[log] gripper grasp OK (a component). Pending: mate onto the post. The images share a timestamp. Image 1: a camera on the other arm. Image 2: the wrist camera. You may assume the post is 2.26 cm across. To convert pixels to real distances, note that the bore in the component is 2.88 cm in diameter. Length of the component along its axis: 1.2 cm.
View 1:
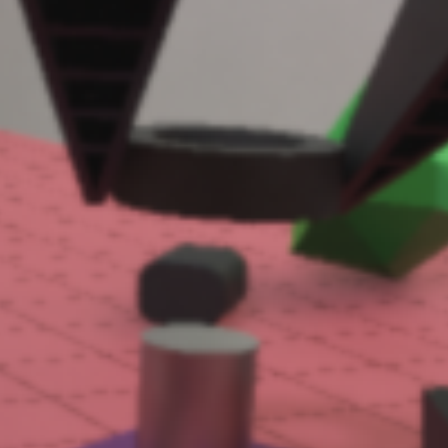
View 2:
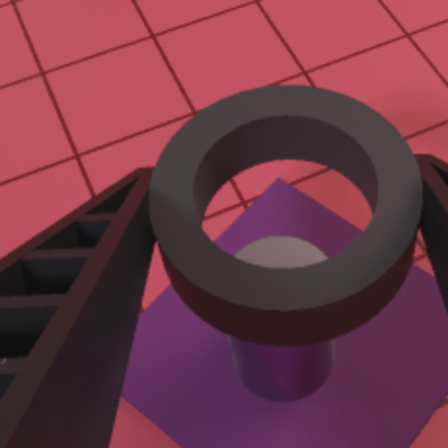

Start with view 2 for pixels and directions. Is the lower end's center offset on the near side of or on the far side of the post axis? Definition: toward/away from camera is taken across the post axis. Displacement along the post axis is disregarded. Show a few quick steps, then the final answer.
View 2: lower end at (287, 229), post at (279, 285)
View 1: lower end at (224, 203), post at (200, 338)
Let g be the gap along the axis, d the offset away from view 2's camera, and s the offset to the right in view 2
s ≈ 2.1 mm
In view 2 it looks 9.1 mm out along the axis: 0.49 g + 0.87 d - 0.01 s = 9.1
In view 1 it looks 24.9 mm out along the axis: 0.97 g + 0.22 d + 0.04 s = 24.9
Solving: g = 26.6 mm, d = -4.5 mm
Final answer: near side
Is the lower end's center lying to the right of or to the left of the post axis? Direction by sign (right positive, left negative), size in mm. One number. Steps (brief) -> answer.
Lower end at (287, 229), post at (279, 285)
Gap along the axis ≈ 26.5 mm
Pushed straight on, it lands at (291, 306)
Its miss has a component of 11.1 px right
Scale that way ≈ 5.23 px/mm
Offset = 11.1 / 5.23 = 2.1 mm
Final answer: 2.1
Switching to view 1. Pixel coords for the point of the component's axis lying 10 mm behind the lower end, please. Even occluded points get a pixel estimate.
(228, 149)
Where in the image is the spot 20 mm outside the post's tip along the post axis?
(206, 234)
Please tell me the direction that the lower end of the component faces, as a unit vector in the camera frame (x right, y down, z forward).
[-0.05, 0.96, 0.28]
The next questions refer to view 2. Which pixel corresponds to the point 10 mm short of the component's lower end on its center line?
(285, 195)
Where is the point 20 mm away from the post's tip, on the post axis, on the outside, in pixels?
(275, 228)
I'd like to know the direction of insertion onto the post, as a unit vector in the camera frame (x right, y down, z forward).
[0.02, 0.61, 0.79]
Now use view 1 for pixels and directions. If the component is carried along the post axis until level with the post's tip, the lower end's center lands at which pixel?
(215, 344)
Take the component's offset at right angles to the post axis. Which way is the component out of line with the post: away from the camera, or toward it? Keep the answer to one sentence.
It is out of line toward the camera.
